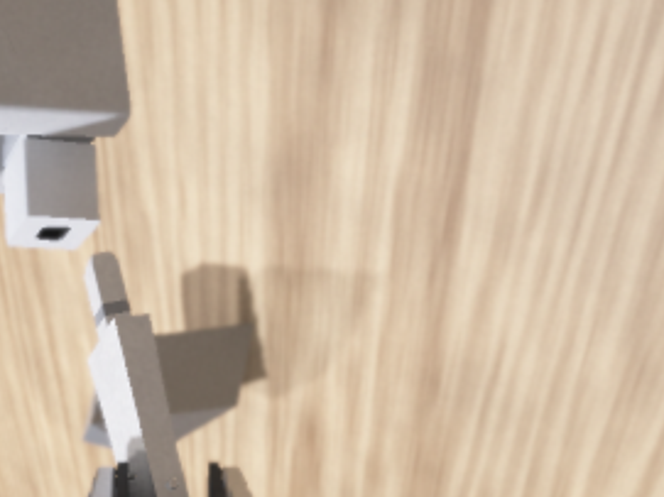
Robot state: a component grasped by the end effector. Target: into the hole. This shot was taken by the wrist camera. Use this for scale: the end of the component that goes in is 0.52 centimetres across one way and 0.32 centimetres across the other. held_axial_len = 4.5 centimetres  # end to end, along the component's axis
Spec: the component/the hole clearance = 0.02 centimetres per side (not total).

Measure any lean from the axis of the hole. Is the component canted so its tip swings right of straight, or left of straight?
Left
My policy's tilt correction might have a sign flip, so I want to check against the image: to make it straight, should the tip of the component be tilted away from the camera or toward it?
The tip should be tilted toward the camera.
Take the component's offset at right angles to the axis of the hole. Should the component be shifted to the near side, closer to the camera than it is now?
No
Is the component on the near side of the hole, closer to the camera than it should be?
Yes
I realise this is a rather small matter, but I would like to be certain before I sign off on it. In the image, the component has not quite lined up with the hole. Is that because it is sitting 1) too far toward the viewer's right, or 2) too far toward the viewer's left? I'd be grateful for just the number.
1
